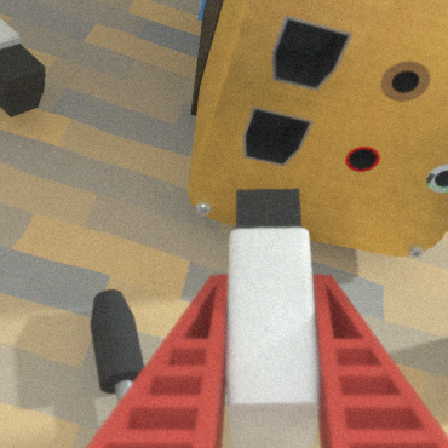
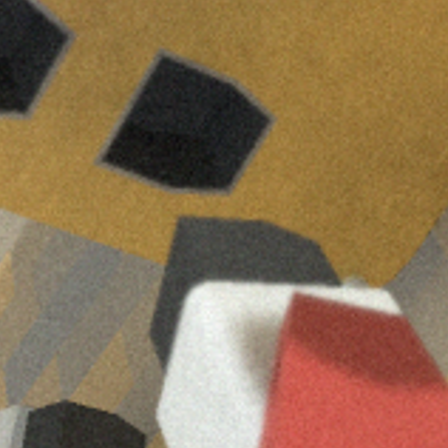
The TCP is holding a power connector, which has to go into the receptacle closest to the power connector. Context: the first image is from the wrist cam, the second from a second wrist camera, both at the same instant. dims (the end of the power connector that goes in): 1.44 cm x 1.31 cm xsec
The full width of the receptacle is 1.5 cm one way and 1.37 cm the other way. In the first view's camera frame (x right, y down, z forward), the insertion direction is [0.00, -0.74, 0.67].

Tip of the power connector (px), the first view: (267, 211)
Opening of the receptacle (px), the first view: (273, 138)
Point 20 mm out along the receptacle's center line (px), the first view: (273, 197)
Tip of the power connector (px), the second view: (235, 277)
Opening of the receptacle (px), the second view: (191, 132)
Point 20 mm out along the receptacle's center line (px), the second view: (239, 234)
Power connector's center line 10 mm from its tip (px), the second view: (265, 339)
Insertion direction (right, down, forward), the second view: [-0.30, -0.54, 0.78]
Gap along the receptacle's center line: 26 mm
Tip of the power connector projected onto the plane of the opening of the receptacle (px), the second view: (172, 141)
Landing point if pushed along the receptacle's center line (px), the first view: (268, 133)
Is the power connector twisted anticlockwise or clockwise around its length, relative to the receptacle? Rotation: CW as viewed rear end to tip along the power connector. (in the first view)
Anticlockwise
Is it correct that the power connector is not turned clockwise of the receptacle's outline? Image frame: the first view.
Yes
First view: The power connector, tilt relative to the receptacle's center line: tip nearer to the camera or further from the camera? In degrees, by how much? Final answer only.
Nearer, 1 degree
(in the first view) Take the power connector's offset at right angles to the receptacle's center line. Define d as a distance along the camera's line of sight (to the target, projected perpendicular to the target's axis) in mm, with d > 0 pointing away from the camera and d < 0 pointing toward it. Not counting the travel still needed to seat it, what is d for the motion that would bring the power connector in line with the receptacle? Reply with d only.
2
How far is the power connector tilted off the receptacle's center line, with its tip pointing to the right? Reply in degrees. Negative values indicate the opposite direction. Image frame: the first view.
-1
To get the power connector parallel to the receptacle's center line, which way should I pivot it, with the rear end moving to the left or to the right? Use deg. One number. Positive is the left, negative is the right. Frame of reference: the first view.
1
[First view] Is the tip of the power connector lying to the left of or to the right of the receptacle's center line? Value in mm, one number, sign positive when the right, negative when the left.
-1
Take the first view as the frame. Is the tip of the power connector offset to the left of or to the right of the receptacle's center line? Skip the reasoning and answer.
Left
